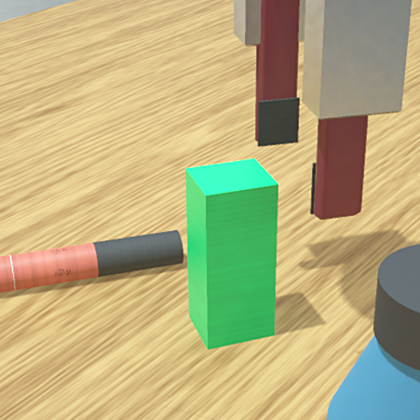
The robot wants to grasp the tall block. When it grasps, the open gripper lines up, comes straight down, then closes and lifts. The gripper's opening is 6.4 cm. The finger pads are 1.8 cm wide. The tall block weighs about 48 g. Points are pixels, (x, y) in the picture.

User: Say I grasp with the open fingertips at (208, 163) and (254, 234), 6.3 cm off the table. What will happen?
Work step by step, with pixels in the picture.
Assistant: Way in: clear.
The fingers overlap it by 0.7 cm from their tips.
Width at the pads: 2.6 cm
Once gripped, the pads press on it head-on.
Weight: about 48 g
Center of mass: (231, 254), 0.1 cm horizontally from the middle of where it's gripped
The pads can hold that.
Answer: It's held firmly, and lifts cleanly.
